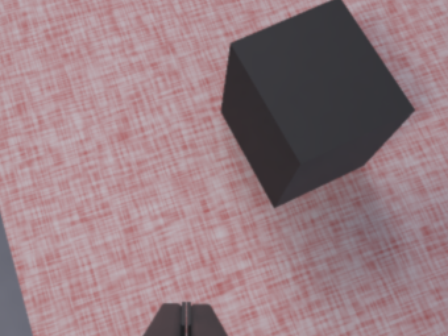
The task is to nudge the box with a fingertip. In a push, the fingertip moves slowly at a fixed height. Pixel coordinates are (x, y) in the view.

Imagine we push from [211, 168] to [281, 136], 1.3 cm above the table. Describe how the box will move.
It slides along with almost no turn.
